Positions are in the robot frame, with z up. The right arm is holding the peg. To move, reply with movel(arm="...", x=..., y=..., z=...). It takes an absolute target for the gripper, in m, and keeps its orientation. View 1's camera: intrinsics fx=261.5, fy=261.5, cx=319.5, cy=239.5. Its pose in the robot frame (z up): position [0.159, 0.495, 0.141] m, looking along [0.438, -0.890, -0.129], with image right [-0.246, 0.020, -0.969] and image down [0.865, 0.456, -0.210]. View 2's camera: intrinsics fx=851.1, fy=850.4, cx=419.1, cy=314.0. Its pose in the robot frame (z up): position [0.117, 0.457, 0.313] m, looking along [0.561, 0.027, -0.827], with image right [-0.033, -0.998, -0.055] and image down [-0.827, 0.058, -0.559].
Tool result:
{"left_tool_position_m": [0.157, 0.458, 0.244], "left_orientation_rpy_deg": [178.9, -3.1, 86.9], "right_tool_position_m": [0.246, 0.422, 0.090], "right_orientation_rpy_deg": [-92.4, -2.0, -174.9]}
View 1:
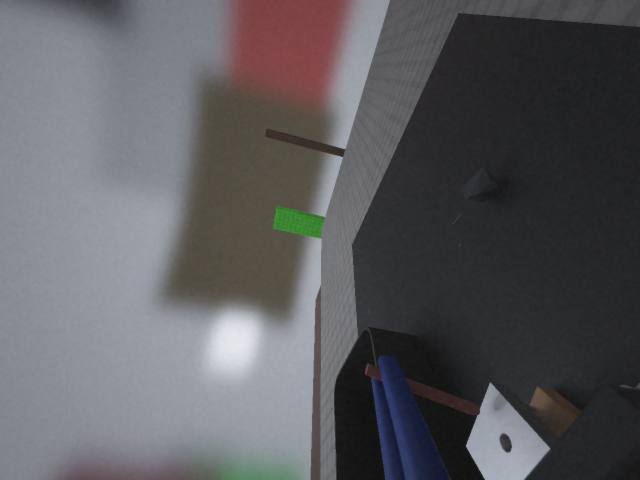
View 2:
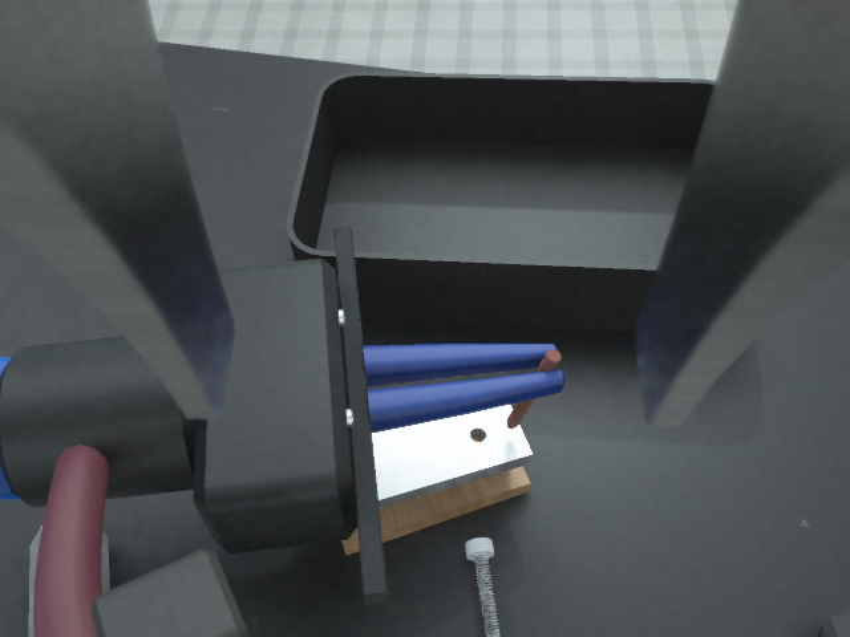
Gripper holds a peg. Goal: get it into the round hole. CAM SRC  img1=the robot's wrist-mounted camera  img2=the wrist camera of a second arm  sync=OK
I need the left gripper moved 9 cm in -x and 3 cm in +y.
movel(arm="left", x=0.067, y=0.488, z=0.244)
